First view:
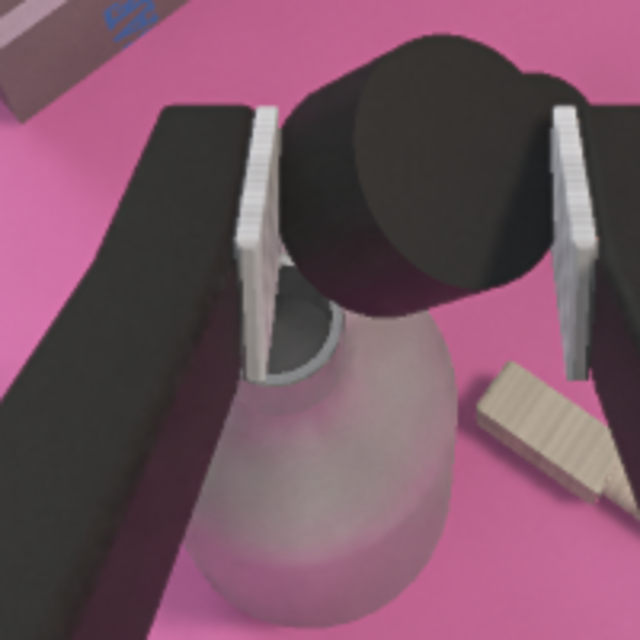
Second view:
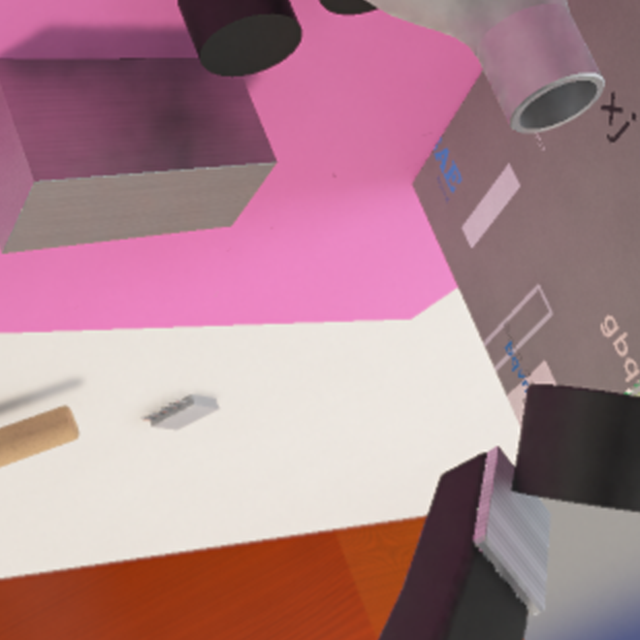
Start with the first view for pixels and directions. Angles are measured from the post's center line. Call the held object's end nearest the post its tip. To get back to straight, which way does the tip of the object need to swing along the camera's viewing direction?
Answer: Toward the camera
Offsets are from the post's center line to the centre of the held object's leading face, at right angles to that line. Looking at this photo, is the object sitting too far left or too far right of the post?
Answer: It's sitting too far right.
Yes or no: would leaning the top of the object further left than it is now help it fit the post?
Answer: yes
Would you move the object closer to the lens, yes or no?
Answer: No
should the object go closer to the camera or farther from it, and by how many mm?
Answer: farther from the camera, 2.9 mm
